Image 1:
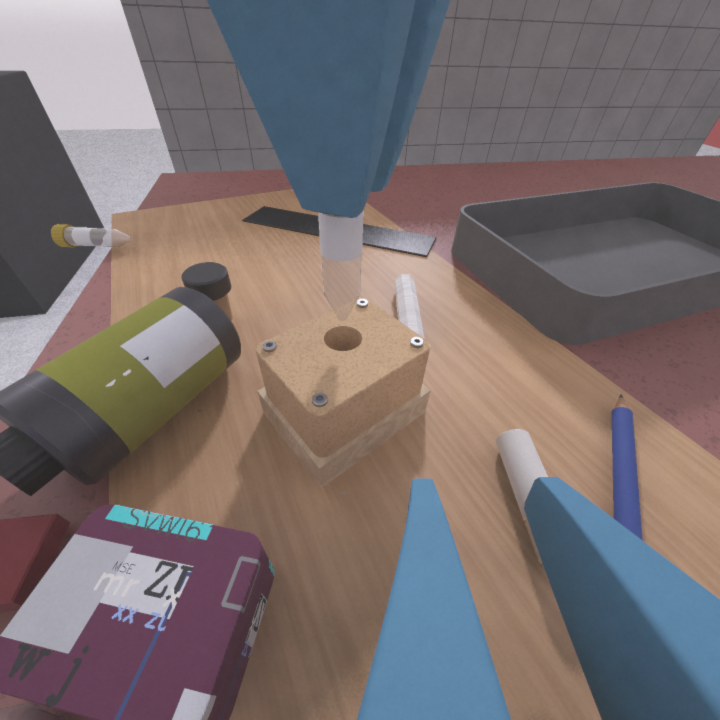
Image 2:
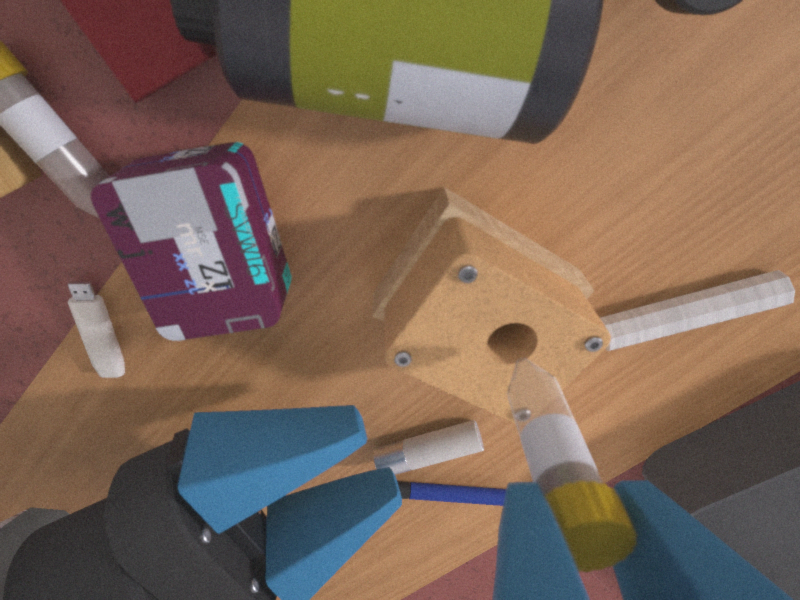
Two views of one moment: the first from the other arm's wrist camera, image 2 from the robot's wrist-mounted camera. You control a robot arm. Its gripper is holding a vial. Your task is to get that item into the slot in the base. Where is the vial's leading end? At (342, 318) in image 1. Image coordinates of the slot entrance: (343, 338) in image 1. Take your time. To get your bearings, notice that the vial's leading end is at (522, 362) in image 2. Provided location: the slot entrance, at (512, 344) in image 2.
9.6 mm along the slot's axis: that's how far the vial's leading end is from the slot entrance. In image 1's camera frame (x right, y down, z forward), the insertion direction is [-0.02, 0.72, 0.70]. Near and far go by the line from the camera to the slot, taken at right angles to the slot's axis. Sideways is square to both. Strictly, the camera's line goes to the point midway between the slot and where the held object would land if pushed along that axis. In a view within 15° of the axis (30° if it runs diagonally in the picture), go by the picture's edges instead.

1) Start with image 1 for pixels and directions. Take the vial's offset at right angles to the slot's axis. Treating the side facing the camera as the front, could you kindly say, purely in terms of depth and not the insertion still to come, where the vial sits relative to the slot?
Behind it
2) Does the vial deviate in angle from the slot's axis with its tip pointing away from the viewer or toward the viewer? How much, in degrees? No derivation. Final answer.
0°
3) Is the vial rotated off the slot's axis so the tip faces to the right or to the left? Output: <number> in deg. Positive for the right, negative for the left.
0
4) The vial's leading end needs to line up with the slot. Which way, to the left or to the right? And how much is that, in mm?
right, 0.2 mm
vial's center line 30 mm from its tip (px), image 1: (341, 246)
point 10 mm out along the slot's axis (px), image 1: (342, 318)
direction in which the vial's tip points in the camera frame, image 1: [-0.02, 0.71, 0.70]
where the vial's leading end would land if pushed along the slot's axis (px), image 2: (514, 342)
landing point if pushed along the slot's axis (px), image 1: (342, 336)
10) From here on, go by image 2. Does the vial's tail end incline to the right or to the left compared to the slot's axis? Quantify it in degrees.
0°
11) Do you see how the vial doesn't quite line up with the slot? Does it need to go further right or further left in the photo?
It needs to go further left.
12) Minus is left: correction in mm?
-0.9 mm
